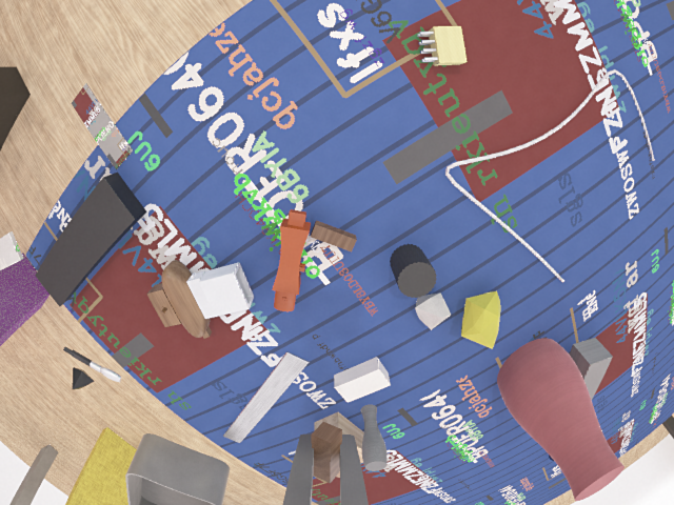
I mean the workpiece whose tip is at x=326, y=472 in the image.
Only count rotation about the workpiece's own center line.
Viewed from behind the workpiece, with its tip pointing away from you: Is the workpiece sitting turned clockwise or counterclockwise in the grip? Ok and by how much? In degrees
Clockwise, 31.1 degrees
